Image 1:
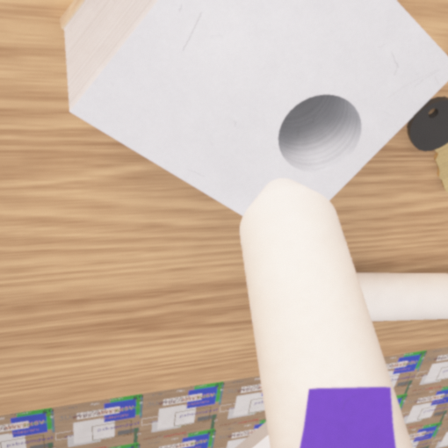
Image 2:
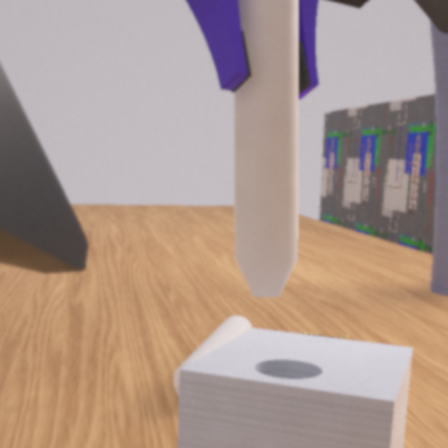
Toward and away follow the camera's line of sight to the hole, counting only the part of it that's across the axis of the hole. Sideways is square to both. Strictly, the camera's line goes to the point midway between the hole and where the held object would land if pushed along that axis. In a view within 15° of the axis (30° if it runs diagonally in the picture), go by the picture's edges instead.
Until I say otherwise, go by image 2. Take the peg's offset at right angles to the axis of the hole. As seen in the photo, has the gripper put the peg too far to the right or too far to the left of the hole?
It has put it too far to the left.
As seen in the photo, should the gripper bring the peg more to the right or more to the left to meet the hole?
It should bring it more to the right.
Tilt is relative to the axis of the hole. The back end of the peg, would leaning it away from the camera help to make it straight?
No
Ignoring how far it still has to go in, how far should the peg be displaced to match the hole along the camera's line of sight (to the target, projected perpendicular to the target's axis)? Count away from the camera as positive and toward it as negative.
-12.8 mm
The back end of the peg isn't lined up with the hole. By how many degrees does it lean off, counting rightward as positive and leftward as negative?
-3°
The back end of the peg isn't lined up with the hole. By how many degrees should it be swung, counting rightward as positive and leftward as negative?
+3°
